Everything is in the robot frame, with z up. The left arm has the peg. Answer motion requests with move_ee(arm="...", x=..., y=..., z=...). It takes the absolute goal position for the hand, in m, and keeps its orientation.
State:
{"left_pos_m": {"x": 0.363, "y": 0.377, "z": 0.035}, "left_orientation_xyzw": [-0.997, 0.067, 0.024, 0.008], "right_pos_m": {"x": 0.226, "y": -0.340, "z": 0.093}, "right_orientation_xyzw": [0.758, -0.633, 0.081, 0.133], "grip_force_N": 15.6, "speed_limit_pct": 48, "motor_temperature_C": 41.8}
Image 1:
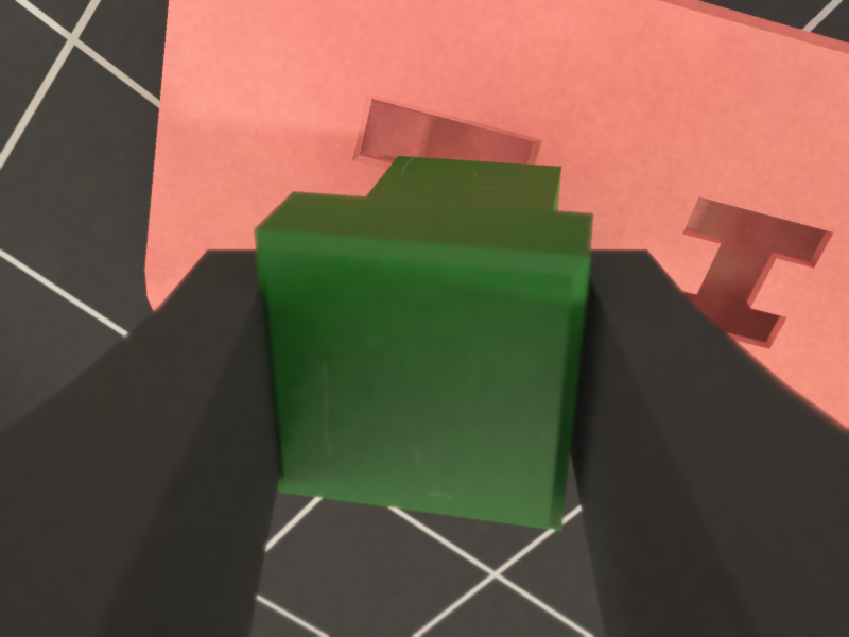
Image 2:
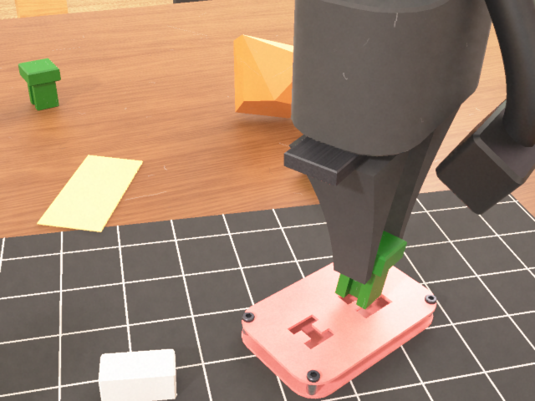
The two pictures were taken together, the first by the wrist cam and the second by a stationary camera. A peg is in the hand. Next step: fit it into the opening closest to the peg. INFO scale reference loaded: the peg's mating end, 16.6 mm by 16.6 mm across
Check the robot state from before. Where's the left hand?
{"x": 0.363, "y": 0.377, "z": 0.035}
